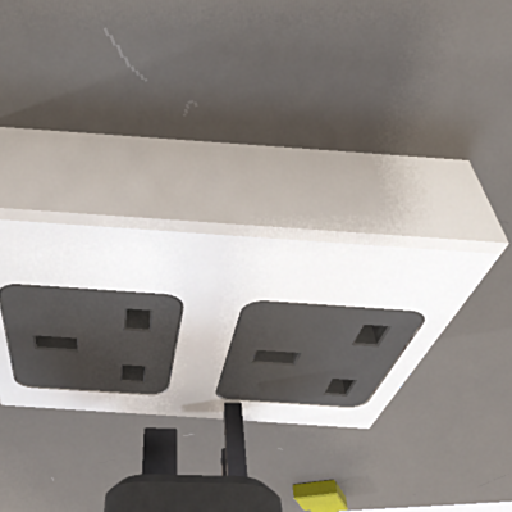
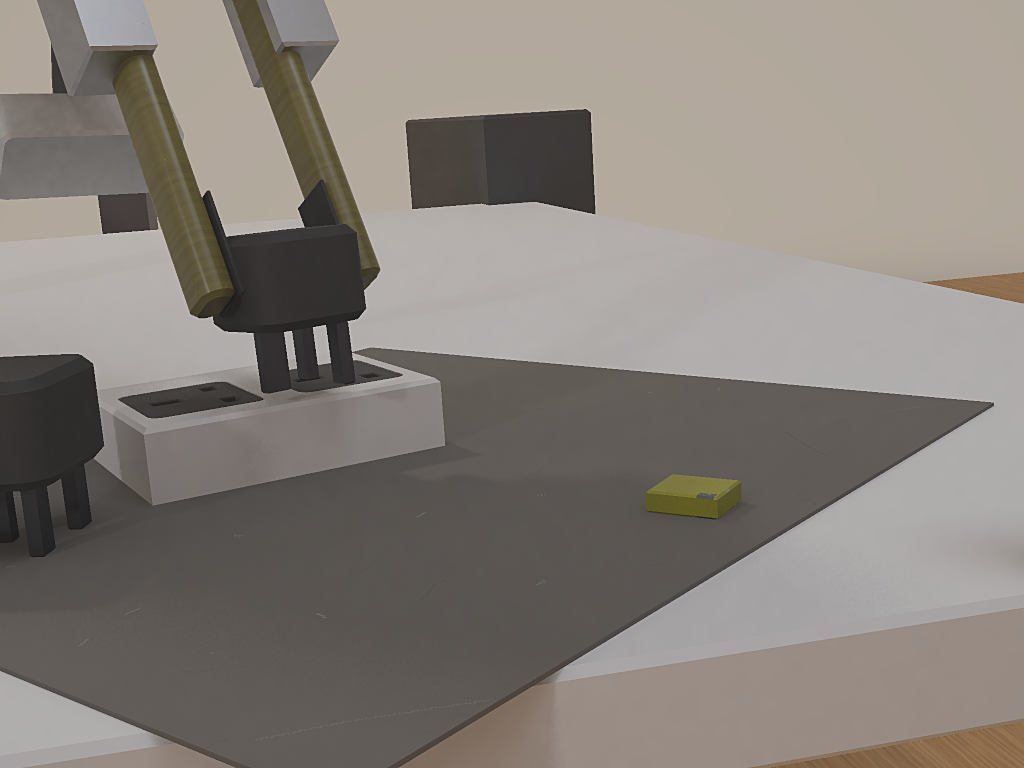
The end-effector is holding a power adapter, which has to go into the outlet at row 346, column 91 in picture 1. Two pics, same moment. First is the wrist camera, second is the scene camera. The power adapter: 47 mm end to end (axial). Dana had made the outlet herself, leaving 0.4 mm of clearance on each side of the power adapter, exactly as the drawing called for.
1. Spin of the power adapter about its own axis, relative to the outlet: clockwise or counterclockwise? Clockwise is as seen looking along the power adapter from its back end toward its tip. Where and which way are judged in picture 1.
Counterclockwise

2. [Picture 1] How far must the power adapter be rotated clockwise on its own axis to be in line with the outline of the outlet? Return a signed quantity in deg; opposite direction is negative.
+7

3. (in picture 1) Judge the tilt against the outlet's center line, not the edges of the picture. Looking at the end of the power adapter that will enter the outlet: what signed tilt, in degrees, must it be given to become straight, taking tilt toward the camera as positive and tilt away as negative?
4°

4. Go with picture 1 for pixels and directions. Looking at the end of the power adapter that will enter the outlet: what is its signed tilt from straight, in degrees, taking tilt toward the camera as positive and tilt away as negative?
-4°

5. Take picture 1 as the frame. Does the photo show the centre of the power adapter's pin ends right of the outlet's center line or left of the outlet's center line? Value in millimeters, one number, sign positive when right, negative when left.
+24

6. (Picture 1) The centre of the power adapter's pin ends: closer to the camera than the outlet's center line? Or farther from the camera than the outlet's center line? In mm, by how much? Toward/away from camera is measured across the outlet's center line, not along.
Farther, 31 mm
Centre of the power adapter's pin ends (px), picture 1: (191, 431)
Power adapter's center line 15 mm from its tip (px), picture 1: (192, 494)
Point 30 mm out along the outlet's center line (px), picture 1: (74, 493)
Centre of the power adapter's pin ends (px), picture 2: (299, 386)
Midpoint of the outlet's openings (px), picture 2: (190, 398)
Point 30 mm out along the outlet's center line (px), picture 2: (178, 303)
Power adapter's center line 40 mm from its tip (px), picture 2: (281, 254)
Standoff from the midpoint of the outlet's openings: 4 mm
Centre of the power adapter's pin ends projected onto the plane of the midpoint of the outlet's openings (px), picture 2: (300, 400)
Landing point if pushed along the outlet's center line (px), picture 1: (191, 414)

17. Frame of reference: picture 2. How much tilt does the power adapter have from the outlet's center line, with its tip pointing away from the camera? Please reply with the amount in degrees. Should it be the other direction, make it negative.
-4

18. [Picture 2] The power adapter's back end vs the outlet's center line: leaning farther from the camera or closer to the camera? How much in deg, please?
Farther, 4°
